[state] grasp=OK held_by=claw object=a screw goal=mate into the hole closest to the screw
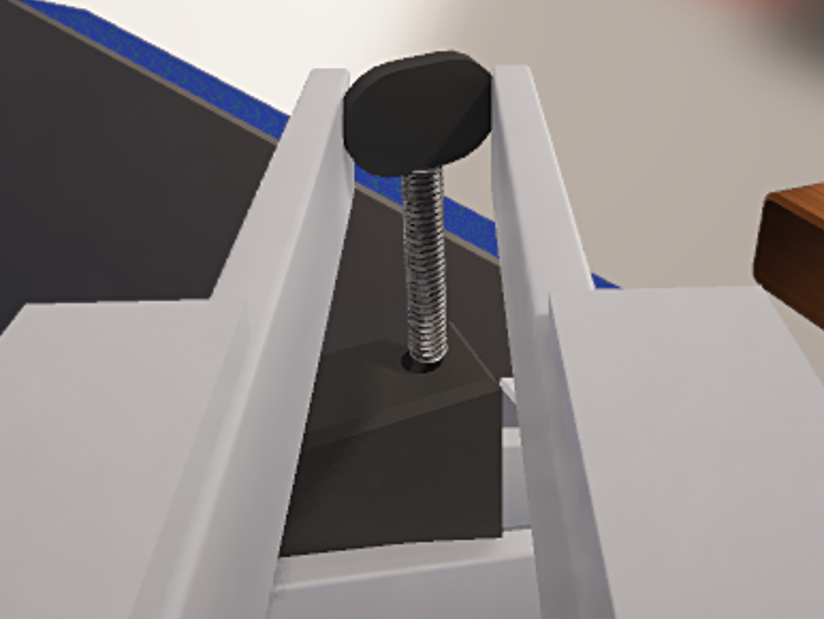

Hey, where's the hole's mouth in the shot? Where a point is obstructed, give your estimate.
(421, 360)
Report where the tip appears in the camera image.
(428, 350)
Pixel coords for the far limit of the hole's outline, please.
(421, 347)
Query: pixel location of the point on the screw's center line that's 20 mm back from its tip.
(424, 241)
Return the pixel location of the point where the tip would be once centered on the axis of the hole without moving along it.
(421, 340)
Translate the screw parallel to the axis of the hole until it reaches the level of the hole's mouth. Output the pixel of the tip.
(428, 370)
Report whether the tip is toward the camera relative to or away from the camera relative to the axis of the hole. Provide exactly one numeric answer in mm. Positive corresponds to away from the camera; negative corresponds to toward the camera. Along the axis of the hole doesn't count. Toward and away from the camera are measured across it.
-2.6
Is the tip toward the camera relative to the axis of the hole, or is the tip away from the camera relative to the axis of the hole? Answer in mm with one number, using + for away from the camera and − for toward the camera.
-2.6
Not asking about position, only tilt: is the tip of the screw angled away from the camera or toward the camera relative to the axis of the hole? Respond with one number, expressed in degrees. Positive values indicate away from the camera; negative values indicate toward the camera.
6
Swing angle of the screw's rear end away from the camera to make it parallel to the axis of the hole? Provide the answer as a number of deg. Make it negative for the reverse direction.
6
